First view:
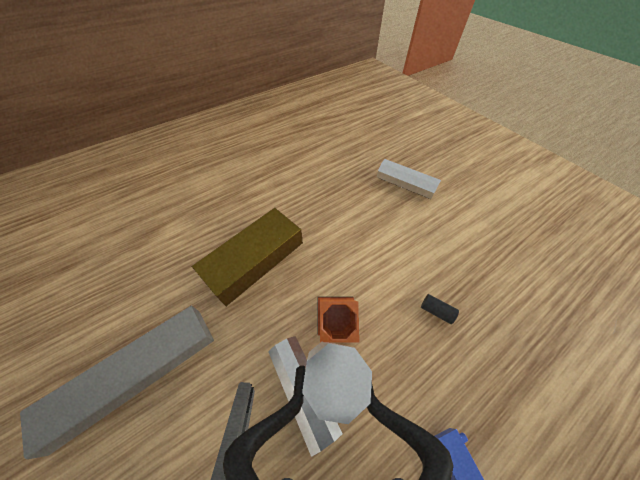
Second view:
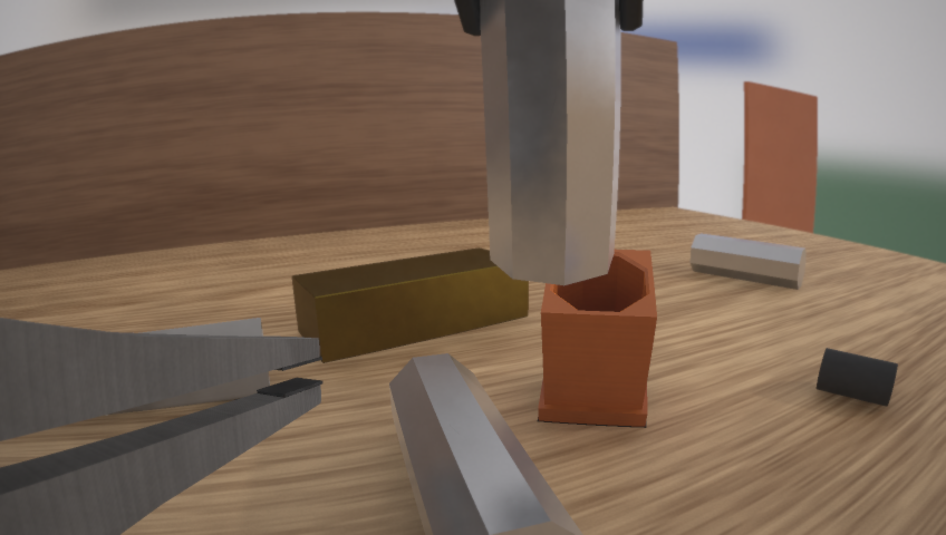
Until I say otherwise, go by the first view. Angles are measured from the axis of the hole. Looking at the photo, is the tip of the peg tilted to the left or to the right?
To the left.

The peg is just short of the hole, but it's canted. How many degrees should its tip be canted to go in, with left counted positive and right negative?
-2°

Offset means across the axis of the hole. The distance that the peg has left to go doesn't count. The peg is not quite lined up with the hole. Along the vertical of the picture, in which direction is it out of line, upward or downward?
Downward

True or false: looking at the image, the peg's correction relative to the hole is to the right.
True

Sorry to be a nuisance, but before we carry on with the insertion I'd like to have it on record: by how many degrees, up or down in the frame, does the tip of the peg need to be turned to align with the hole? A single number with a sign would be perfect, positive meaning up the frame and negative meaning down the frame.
+11°

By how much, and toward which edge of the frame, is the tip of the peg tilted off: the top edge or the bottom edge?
11° toward the bottom edge

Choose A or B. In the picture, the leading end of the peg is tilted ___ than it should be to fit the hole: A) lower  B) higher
A
